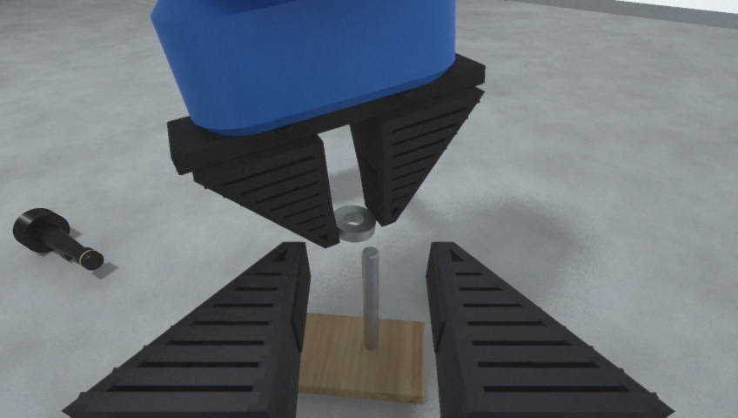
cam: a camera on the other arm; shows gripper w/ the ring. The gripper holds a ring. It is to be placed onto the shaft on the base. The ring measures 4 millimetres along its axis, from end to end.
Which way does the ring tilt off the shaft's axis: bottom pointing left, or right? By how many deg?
7° left
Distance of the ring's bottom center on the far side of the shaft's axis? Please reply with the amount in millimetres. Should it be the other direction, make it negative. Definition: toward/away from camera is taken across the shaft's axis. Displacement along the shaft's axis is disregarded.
3
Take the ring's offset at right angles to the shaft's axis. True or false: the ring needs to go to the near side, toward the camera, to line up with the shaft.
True
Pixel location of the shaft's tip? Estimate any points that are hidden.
[370, 251]
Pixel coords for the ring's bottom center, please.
[352, 228]
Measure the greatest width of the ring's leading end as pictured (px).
44
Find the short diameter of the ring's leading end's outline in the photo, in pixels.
28
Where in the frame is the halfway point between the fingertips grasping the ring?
[353, 223]
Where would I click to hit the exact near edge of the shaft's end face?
[370, 256]
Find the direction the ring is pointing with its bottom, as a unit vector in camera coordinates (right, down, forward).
[-0.11, 0.80, 0.60]
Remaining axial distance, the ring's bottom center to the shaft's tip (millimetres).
9 mm
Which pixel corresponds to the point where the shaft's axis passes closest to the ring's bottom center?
[369, 232]
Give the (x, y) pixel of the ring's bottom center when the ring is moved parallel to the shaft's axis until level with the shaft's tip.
[353, 247]
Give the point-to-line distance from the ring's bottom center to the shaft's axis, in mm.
7
